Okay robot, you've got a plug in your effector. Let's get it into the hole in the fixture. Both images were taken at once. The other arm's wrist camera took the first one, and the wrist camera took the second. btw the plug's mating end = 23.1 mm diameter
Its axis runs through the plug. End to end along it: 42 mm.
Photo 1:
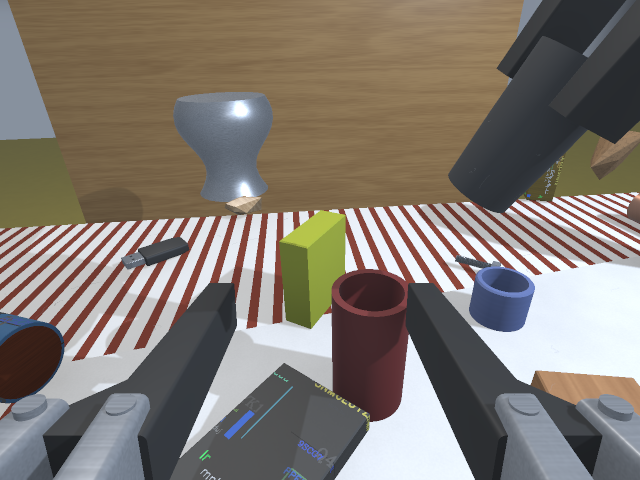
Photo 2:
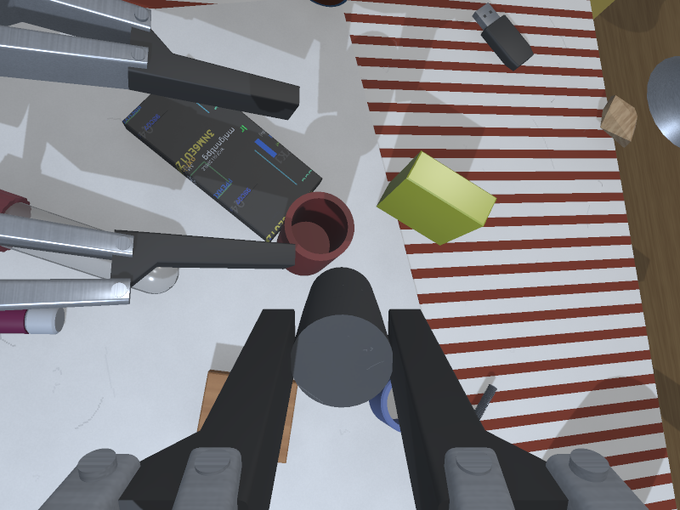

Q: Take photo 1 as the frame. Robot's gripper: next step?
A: Tilt the plug's rear end 28° left and 3° away from the camera, pivoting on its lower end. Shift the plug 30 mm left and 11 mm towards the camera. Then guide it straight in.
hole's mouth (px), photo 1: [371, 290]
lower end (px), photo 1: [476, 191]
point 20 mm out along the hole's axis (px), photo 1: [373, 241]
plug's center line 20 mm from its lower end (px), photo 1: [522, 136]
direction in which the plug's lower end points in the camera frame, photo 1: [-0.41, 0.71, 0.57]
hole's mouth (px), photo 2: [320, 225]
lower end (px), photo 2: [341, 297]
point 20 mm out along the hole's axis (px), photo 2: [328, 213]
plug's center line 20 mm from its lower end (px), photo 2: [341, 323]
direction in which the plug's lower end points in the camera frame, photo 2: [0.00, -0.28, 0.96]
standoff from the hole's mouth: 36 mm
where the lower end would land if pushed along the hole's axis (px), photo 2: [322, 304]
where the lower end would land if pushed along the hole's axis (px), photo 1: [459, 286]
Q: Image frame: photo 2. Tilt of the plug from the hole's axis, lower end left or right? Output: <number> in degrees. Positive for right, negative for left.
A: +10
